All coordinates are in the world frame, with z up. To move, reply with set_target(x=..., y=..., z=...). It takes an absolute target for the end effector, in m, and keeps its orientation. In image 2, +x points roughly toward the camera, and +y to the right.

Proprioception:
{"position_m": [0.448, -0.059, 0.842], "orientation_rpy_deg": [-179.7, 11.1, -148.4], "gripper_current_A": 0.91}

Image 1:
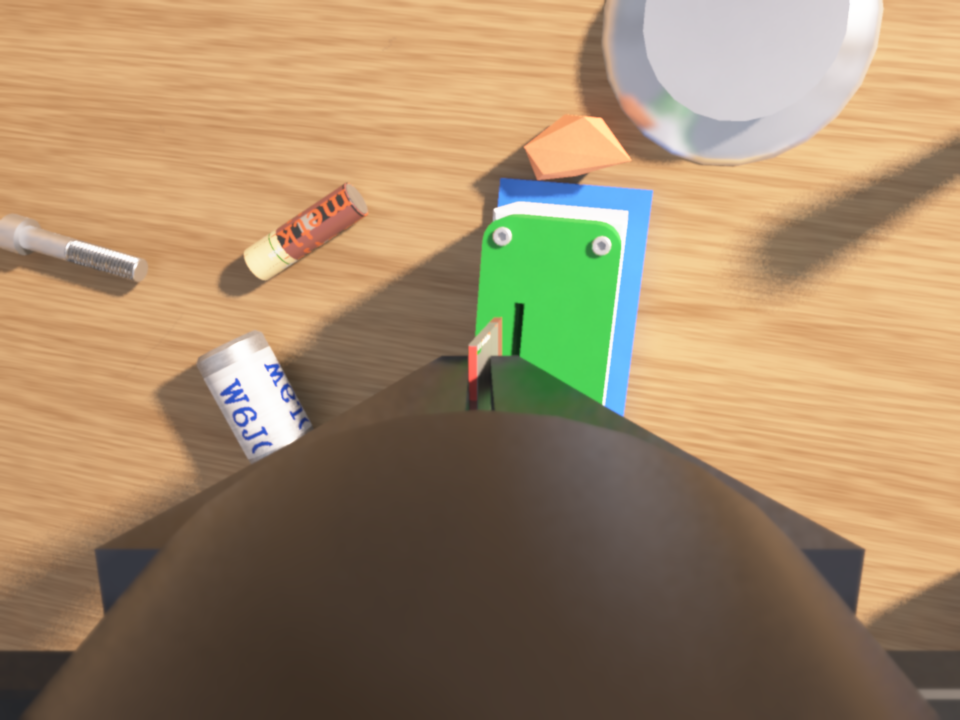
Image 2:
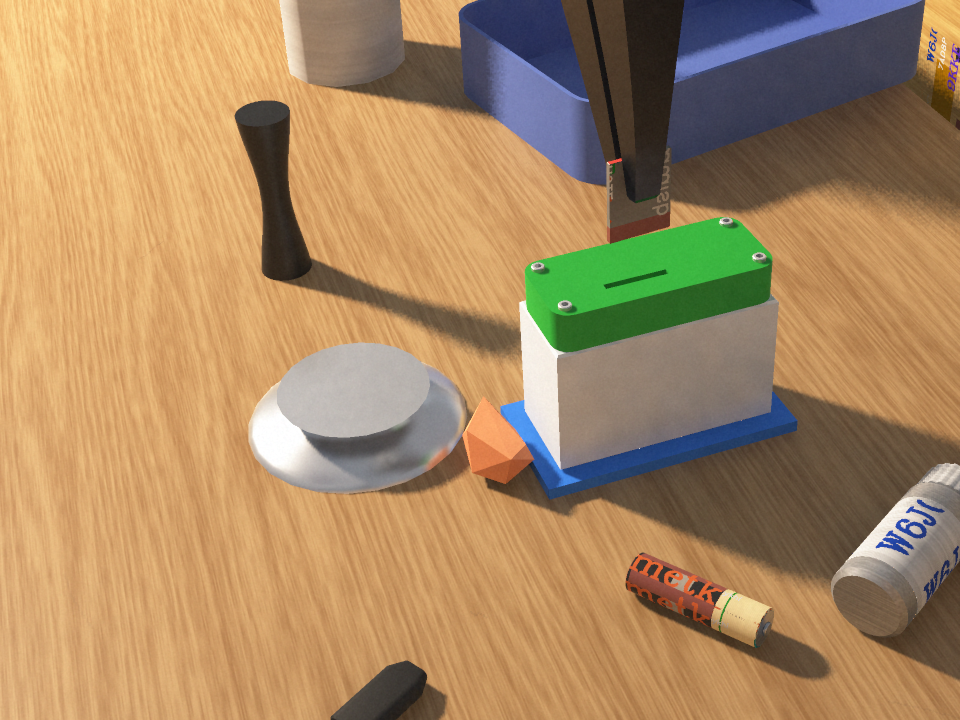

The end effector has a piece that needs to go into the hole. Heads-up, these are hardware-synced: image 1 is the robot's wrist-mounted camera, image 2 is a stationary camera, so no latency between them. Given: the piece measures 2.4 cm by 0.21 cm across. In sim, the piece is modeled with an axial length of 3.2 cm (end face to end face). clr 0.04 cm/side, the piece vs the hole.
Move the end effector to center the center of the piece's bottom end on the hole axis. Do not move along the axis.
set_target(x=0.447, y=-0.060, z=0.842)
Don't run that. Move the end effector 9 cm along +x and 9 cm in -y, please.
set_target(x=0.538, y=-0.149, z=0.842)
